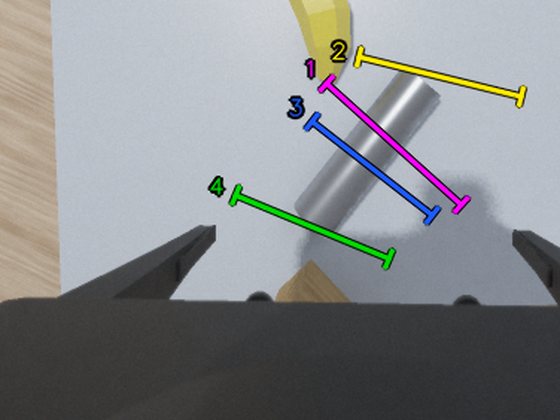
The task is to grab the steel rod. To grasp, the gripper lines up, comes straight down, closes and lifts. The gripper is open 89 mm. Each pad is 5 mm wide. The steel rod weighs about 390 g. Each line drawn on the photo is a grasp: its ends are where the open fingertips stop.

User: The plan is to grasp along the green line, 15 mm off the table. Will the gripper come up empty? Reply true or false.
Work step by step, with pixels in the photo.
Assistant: Open fingertips: [235, 195] and [388, 258]
Way in: clear.
The fingers overlap it by 10 mm from their tips.
They only catch its edge, so the first finger pushes it aside.
Answer: true
